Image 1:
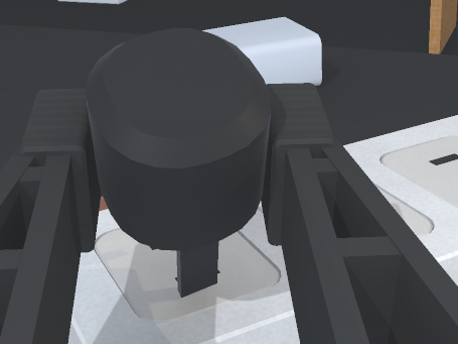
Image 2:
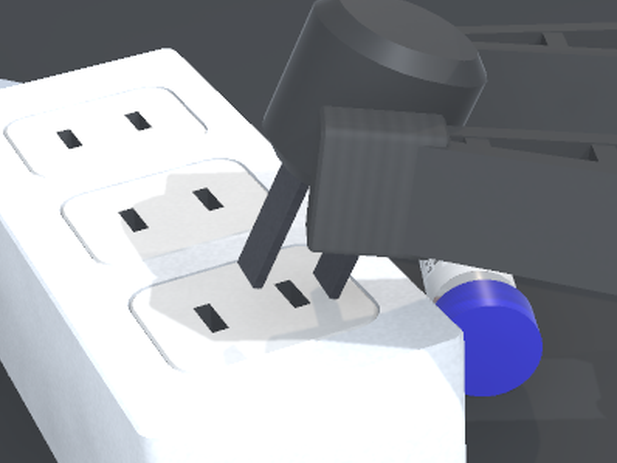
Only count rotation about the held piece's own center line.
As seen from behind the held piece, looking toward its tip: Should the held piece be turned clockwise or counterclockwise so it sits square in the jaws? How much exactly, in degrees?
clockwise, 22°
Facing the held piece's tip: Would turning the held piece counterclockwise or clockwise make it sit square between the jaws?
counterclockwise
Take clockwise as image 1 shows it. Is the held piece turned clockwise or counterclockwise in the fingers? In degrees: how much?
counterclockwise, 22°
